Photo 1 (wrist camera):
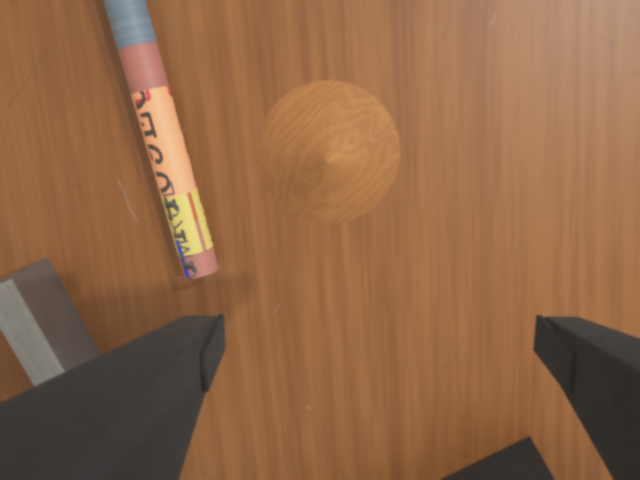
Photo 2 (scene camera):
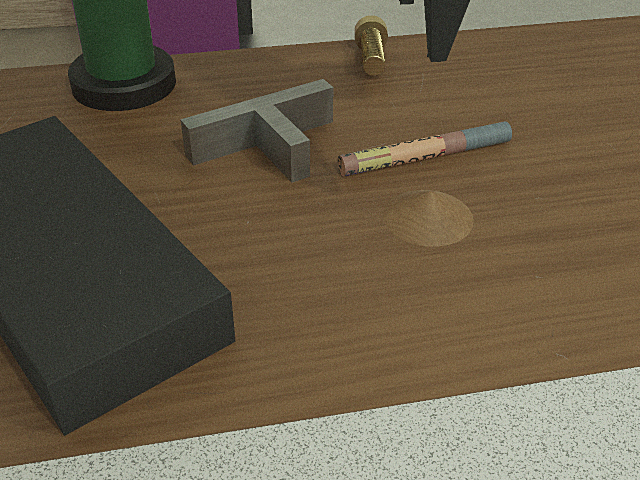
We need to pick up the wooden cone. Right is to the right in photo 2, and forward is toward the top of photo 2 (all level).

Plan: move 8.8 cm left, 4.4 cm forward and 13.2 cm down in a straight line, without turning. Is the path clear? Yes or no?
No
